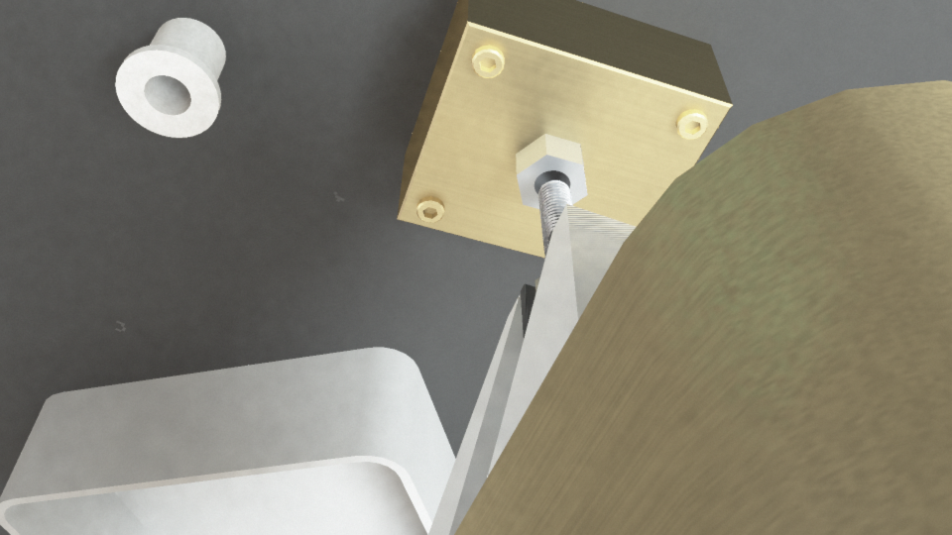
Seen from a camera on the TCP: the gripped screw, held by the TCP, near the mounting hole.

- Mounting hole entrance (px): (552, 185)
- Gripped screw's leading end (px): (554, 193)
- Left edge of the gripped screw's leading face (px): (538, 195)
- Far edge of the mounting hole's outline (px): (553, 199)
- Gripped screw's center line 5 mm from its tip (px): (556, 208)
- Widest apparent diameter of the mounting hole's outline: 36 px
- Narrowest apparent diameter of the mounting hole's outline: 29 px
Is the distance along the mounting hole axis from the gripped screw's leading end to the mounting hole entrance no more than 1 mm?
No
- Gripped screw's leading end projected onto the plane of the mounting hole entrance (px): (553, 182)
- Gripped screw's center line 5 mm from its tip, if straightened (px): (555, 211)
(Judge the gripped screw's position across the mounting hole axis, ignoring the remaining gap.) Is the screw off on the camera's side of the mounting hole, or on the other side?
the camera's side
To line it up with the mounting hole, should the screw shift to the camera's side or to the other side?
the other side
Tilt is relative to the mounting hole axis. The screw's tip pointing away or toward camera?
away
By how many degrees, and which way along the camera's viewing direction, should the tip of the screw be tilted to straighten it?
6.7° toward the camera
